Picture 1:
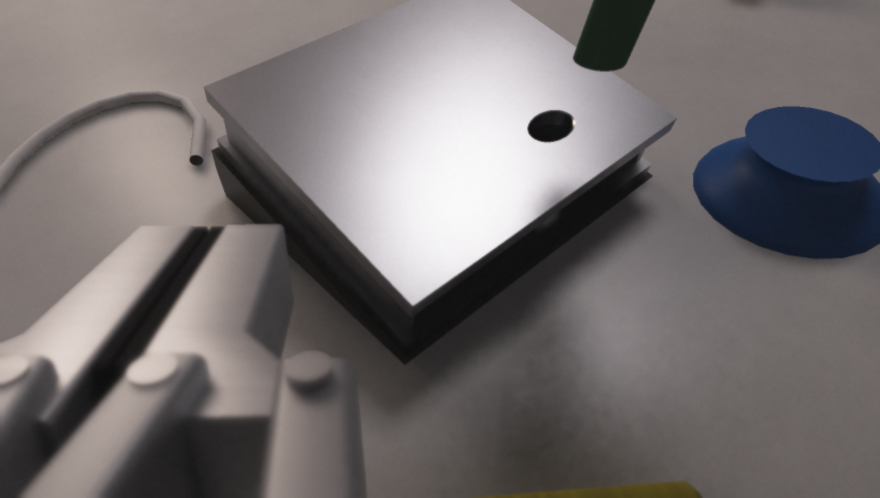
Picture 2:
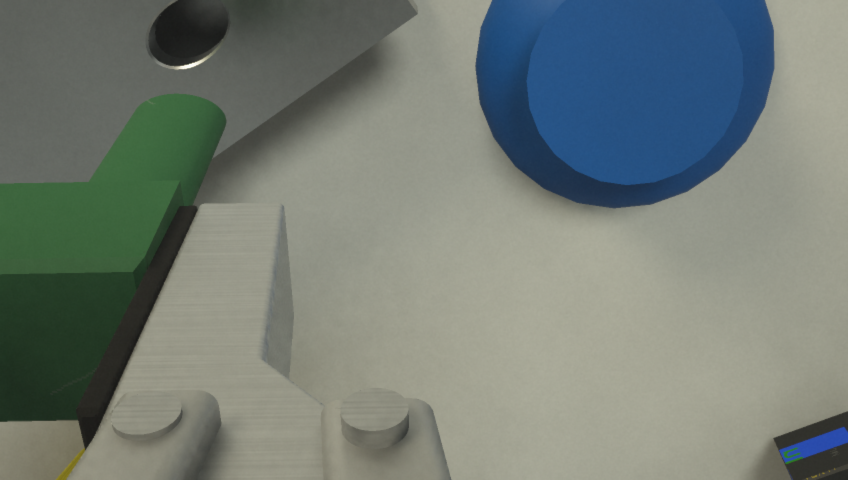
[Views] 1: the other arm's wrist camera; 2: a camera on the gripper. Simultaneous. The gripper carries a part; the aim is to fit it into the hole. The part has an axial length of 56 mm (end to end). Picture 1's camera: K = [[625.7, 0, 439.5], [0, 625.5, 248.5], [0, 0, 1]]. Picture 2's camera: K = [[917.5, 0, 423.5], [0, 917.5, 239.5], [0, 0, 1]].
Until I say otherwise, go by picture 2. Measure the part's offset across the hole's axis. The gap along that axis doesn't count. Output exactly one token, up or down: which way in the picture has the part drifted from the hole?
down
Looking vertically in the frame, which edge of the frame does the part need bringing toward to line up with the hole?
The top edge
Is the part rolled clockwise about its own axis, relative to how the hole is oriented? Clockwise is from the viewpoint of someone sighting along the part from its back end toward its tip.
yes
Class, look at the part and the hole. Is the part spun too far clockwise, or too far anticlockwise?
clockwise
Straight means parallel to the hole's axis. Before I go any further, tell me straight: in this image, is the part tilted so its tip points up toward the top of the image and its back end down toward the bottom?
Yes
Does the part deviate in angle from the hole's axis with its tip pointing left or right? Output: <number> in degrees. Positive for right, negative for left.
0
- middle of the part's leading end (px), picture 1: (599, 59)
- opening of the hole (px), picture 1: (551, 125)
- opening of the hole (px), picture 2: (187, 31)
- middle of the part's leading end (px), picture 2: (179, 120)
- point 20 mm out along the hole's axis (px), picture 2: (160, 67)
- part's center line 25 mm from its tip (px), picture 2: (138, 198)
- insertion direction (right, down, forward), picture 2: [-0.02, -0.47, 0.88]
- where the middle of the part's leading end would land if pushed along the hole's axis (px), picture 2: (213, 64)
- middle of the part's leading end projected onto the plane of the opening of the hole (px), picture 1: (569, 140)
